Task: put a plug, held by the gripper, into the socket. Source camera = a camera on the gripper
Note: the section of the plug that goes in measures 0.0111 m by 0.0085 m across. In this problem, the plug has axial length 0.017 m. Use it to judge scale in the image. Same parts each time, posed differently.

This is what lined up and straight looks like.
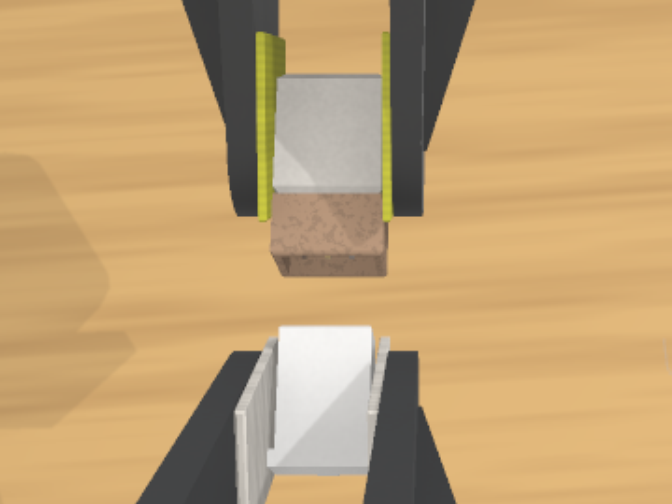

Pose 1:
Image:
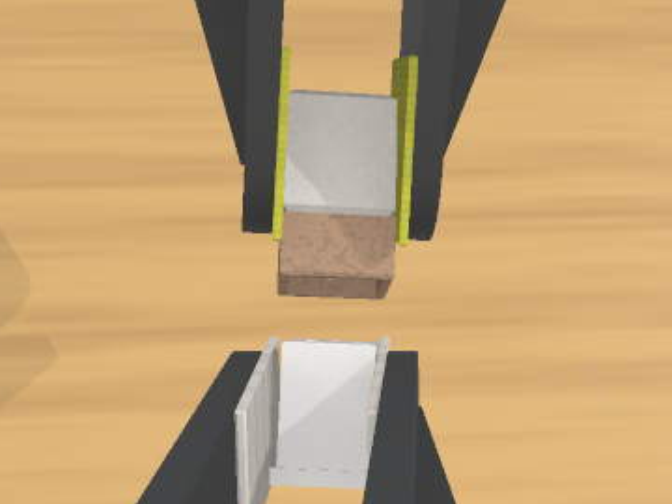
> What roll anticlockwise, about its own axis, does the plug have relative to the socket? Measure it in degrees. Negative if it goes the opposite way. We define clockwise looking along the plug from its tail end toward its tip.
9
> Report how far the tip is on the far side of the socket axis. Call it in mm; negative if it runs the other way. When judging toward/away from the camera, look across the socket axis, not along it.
0
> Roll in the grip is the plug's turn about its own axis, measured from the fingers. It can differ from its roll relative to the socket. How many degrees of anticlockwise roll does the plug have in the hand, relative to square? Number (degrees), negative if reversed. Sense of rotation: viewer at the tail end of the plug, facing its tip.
0
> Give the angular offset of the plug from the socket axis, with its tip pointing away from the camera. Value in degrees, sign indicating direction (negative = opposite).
-15
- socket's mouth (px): (334, 287)
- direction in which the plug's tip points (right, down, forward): [0.04, -1.00, 0.05]

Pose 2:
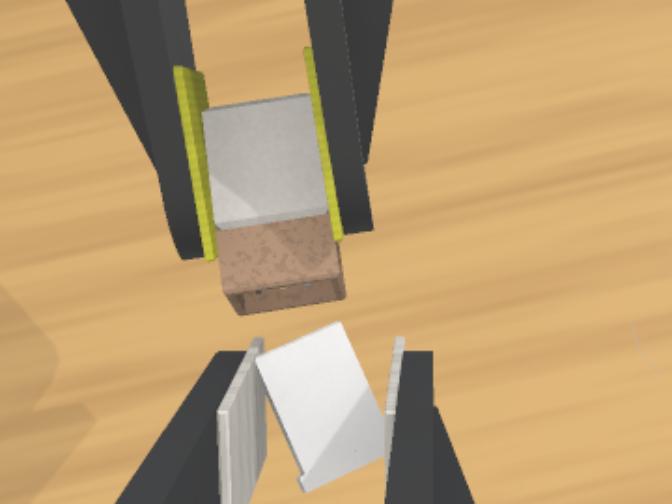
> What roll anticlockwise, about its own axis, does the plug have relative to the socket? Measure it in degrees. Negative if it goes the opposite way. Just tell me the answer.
-7
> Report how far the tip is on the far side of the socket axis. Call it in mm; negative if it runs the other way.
4
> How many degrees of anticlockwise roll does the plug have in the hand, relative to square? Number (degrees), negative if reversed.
-10
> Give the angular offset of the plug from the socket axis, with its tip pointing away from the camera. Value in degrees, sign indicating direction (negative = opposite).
-9
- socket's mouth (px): (287, 297)
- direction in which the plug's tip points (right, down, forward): [-0.42, -0.90, 0.12]

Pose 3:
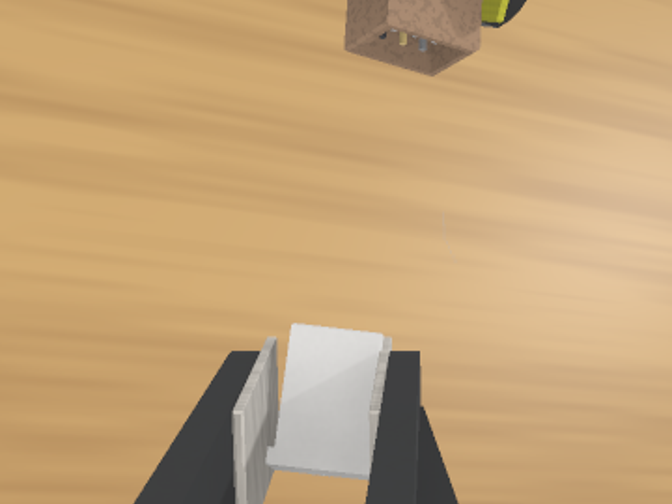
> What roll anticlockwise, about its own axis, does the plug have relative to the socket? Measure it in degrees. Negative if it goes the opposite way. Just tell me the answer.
28
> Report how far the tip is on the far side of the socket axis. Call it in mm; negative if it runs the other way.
4
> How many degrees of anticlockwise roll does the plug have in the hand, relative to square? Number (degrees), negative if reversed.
-5
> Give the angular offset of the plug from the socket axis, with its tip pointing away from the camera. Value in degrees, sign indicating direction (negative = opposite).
-1
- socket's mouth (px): (411, 51)
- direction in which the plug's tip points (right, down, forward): [0.10, -0.96, 0.26]

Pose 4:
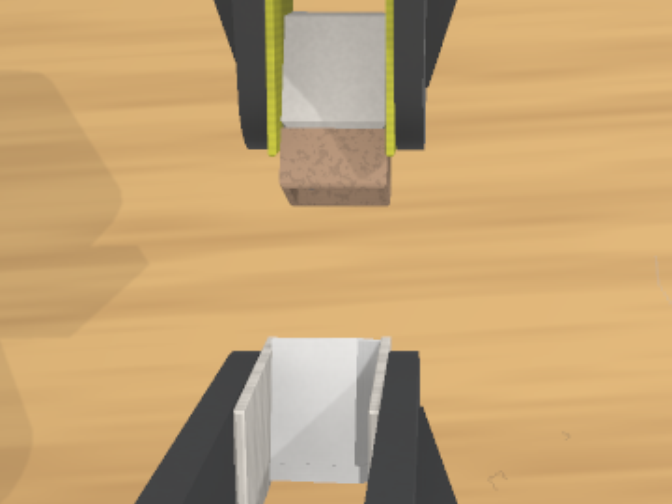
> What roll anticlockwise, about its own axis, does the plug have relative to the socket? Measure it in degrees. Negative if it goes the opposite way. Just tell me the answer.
18
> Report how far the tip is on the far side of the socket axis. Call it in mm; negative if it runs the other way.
-8
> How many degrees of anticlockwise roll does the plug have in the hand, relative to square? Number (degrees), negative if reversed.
18
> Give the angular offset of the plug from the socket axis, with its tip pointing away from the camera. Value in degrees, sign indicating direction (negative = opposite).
-6
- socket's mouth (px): (336, 197)
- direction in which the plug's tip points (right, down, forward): [0.01, -0.99, 0.12]
